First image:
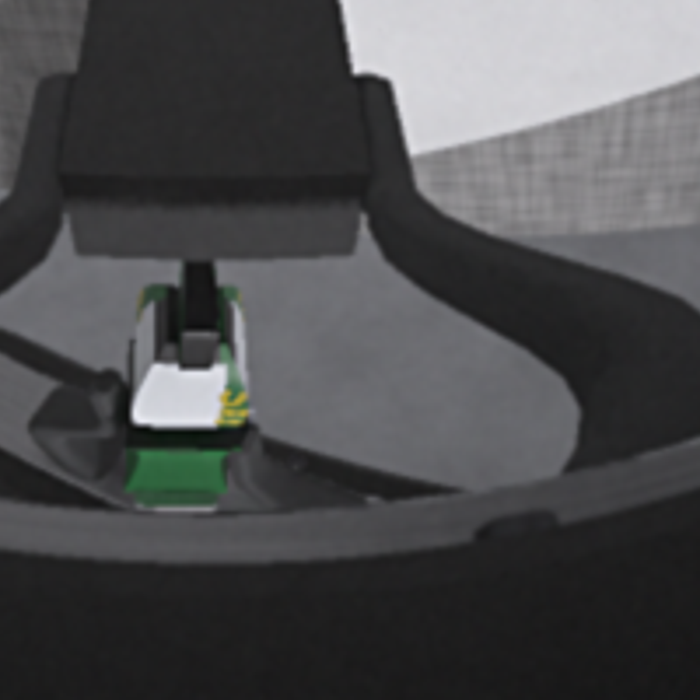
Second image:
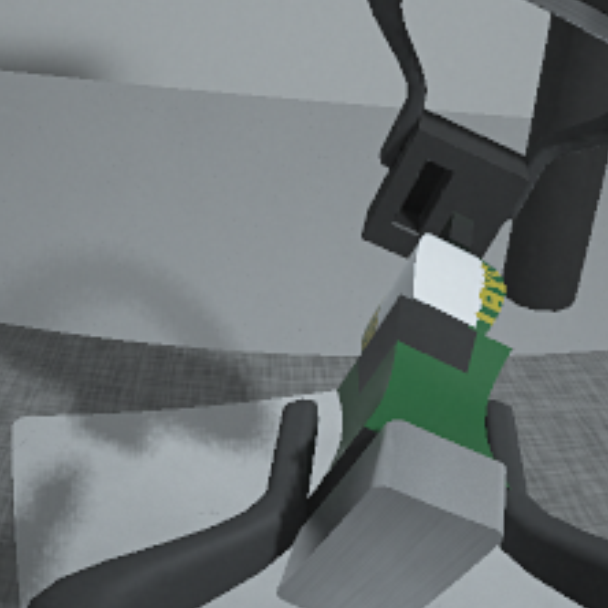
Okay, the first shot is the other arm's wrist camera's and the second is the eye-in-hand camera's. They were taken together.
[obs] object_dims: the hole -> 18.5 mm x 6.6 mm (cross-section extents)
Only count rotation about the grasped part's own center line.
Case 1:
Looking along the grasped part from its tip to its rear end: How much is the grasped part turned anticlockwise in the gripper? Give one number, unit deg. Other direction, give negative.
27

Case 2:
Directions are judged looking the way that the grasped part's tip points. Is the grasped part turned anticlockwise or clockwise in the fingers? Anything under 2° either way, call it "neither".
clockwise
